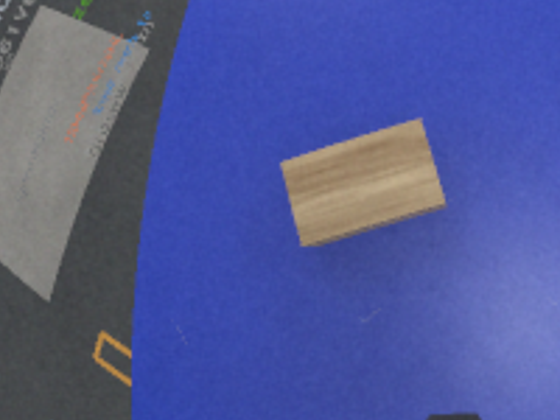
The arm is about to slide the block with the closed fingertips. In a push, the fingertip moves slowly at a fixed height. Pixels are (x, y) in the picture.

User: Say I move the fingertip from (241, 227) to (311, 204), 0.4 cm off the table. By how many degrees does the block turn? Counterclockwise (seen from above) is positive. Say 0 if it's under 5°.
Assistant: 0
